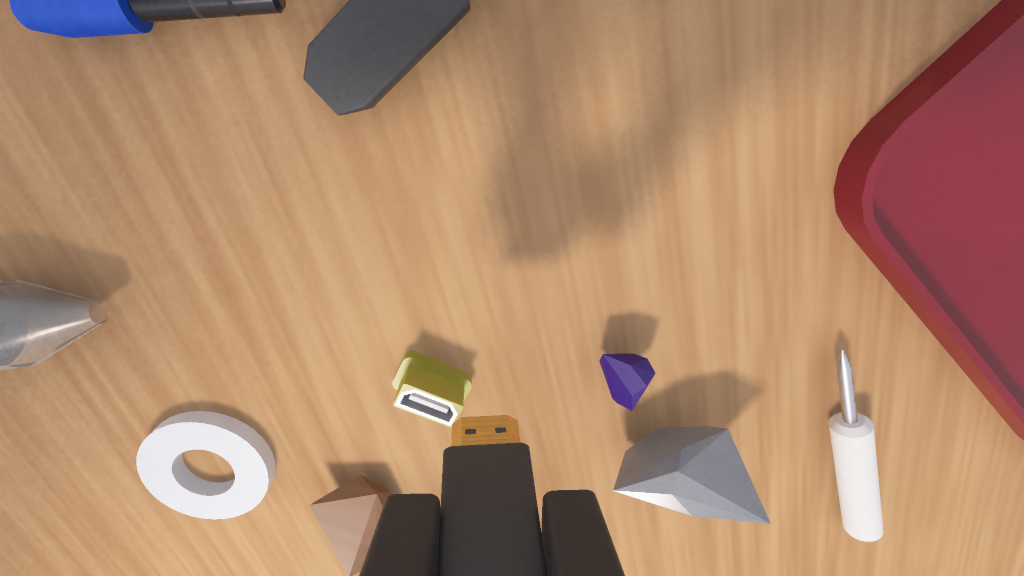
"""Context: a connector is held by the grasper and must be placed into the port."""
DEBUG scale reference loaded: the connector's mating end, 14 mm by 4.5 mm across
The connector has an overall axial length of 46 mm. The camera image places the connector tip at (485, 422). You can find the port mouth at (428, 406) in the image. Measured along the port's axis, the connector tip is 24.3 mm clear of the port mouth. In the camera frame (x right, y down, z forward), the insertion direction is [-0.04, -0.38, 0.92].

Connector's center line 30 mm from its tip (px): (491, 566)
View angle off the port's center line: 37 deg
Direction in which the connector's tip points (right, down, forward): [-0.08, -0.52, 0.85]
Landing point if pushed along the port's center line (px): (485, 362)
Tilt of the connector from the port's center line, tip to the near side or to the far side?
Near side
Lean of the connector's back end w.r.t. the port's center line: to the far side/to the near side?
Far side
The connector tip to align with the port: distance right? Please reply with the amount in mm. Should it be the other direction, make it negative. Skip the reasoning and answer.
-13.8
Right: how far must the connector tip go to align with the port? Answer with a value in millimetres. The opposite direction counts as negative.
-13.8
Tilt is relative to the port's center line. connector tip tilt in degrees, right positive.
-3
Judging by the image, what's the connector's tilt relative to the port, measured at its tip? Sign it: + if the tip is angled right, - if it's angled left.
-3°
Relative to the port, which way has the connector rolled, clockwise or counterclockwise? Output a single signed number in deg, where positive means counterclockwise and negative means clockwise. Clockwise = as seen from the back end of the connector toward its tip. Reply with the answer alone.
27
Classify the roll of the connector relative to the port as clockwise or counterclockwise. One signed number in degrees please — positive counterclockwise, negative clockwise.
27
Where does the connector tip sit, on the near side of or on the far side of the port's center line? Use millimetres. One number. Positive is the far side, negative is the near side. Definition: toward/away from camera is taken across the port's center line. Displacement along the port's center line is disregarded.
-15.1
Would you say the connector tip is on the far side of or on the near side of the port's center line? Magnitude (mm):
Near side, 15.1 mm
